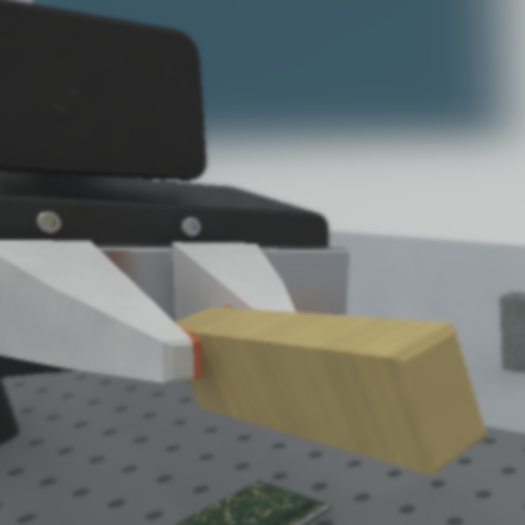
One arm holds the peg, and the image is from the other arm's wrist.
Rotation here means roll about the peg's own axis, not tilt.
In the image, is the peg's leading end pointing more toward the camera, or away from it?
Toward
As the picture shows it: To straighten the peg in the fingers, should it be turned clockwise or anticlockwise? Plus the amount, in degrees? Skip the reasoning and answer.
19 deg clockwise
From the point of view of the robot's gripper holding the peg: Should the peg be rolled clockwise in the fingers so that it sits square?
No
